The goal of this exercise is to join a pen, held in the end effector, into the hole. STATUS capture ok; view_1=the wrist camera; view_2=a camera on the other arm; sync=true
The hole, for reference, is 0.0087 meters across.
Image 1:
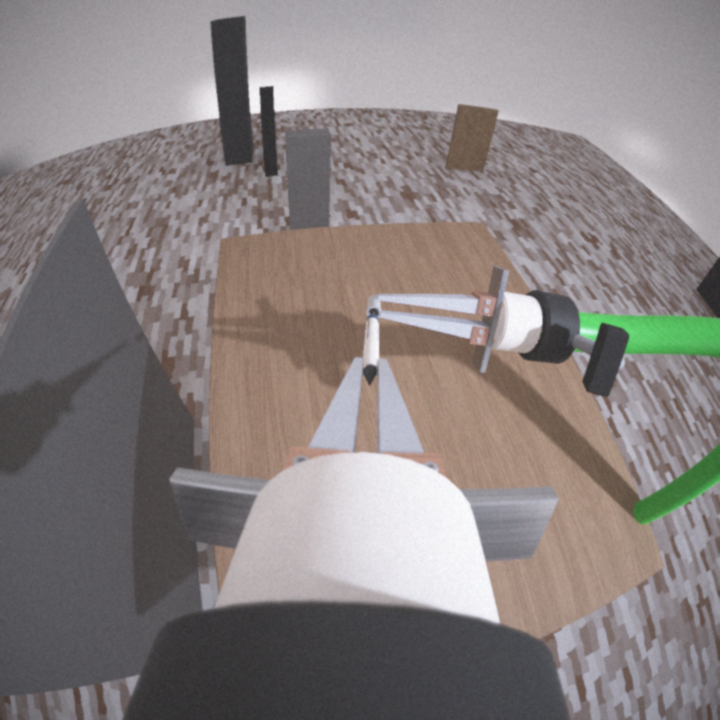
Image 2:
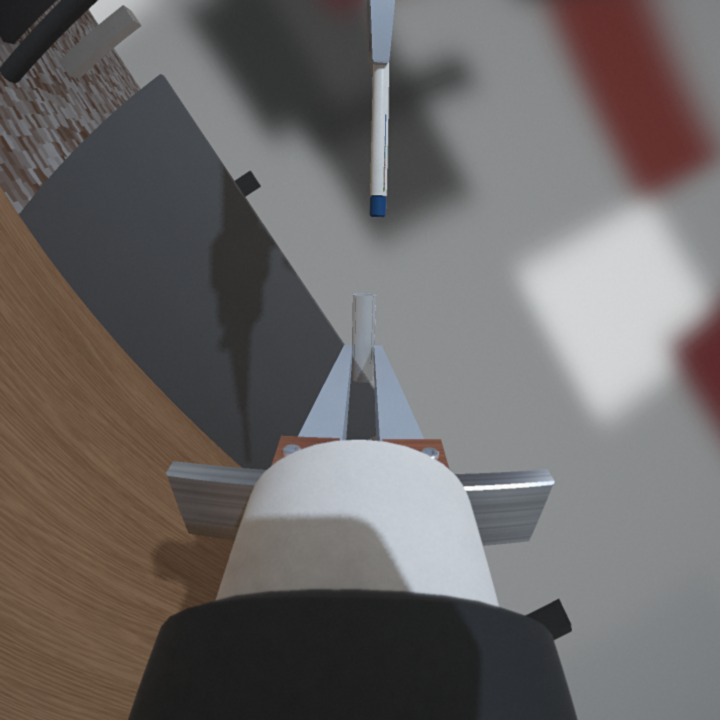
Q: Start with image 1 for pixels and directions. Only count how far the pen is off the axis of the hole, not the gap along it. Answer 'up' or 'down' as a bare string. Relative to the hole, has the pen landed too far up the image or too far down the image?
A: up

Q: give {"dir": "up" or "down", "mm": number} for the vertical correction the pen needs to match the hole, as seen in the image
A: {"dir": "down", "mm": 5}

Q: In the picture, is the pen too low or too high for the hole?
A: It's too high in the picture.
